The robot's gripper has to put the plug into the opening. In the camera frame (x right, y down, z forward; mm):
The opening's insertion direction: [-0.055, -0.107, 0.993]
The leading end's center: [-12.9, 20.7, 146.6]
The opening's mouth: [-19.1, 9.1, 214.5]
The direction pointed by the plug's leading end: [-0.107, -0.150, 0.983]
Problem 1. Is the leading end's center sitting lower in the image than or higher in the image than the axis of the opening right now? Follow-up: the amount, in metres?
lower, 0.004 m

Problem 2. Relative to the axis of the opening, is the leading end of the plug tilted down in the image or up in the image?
up

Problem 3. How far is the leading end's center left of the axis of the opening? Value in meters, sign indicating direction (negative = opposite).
-0.002

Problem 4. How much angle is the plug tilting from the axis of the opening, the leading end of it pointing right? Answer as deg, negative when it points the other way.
-3
